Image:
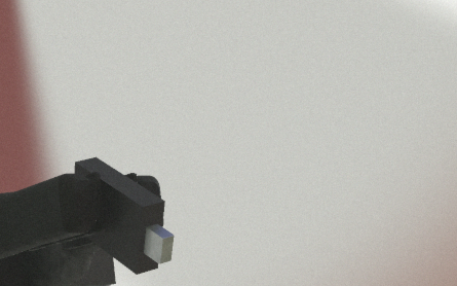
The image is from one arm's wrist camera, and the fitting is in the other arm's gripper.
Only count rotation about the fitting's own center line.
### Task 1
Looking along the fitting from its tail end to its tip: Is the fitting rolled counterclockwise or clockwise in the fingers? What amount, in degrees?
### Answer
Clockwise, 14 degrees

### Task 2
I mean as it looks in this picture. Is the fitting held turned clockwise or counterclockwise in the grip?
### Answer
Counterclockwise

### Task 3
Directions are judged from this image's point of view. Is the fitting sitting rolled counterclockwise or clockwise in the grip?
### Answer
Counterclockwise

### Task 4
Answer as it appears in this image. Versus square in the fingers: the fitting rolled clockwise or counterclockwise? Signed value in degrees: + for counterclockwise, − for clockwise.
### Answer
14
